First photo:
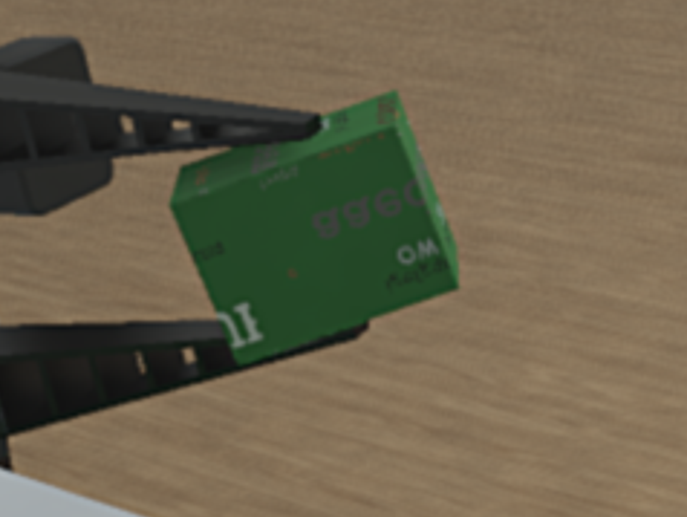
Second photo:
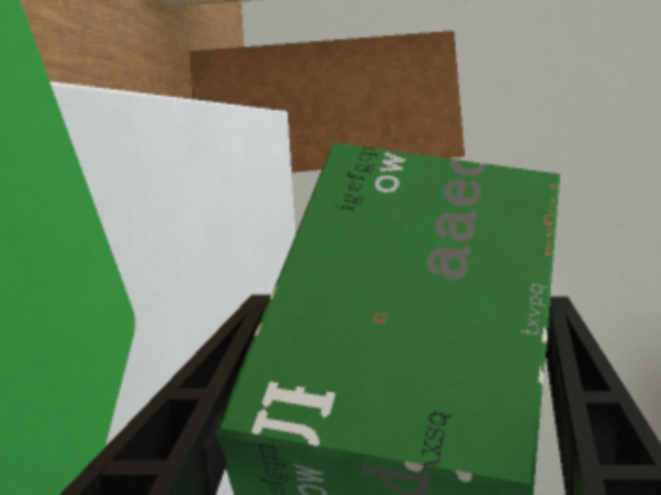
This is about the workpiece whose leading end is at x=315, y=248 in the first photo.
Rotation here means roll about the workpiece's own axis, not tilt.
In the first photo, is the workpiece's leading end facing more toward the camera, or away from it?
Toward
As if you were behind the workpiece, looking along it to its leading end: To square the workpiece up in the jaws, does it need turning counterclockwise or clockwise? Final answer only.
Counterclockwise
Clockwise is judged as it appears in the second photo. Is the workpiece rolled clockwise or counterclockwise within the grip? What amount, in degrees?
Clockwise, 8°
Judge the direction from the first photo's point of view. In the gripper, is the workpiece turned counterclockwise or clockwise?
Counterclockwise
